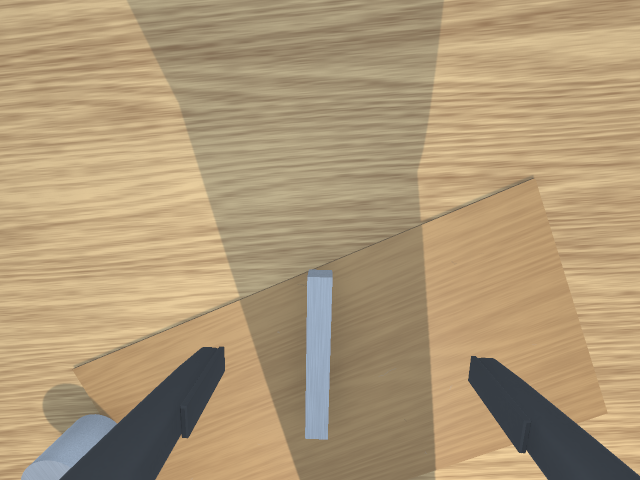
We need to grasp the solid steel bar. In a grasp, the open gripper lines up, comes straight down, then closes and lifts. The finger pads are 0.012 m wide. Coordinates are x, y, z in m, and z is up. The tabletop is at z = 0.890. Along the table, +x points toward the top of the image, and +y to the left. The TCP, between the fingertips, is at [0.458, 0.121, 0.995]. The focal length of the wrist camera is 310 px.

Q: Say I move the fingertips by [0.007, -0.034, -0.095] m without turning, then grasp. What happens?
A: A finger hits the solid steel bar on the way in.

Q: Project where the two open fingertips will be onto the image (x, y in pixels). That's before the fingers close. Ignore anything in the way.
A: [314, 276] and [458, 281]

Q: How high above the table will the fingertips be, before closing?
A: 0.010 m

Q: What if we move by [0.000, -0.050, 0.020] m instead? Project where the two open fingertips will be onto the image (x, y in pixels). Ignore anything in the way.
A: [344, 391] and [637, 403]

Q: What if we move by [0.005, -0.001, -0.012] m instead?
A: [235, 335] and [461, 343]

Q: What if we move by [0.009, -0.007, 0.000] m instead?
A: [239, 339] and [487, 348]

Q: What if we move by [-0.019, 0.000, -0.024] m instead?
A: [242, 365] and [444, 373]

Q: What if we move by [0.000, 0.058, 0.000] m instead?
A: [91, 356] and [330, 365]

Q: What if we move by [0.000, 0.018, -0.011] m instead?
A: [193, 344] and [417, 353]

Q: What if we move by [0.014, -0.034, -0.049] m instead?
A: [310, 289] and [492, 295]

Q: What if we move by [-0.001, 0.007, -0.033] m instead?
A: [231, 324] and [426, 331]
